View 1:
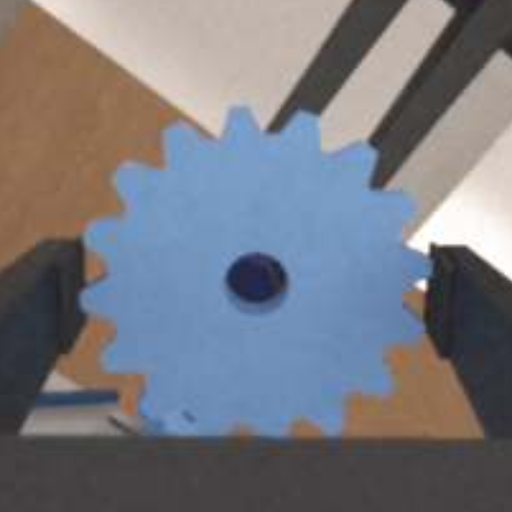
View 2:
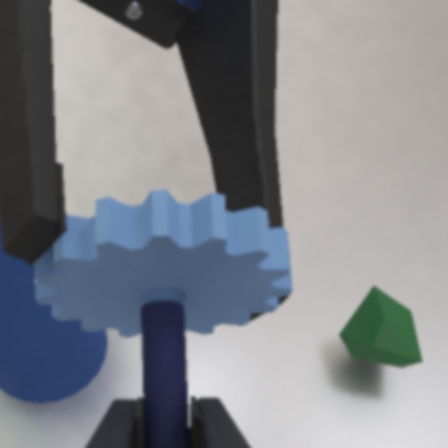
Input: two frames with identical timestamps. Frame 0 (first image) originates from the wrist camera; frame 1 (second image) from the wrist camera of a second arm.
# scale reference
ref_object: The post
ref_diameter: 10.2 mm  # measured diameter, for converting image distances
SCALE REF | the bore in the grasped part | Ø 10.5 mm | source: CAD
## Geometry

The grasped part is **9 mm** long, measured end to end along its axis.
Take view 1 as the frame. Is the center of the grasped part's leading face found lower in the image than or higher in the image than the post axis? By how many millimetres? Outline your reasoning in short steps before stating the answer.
Leading end at (256, 273), post at (245, 290)
Gap along the axis ≈ 1.4 mm
Pushed straight on, it lands at (256, 272)
Its miss has a component of 18.0 px toward the top of the picture
Scale that way ≈ 5.65 px/mm
Offset = 18.0 / 5.65 = 3.2 mm
Answer: 3.2 mm higher
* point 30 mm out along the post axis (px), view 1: (242, 335)
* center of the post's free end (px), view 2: (162, 308)
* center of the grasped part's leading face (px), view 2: (164, 296)
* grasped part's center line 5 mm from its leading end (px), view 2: (163, 275)
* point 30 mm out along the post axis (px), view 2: (158, 189)
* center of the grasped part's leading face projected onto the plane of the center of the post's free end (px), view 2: (164, 302)
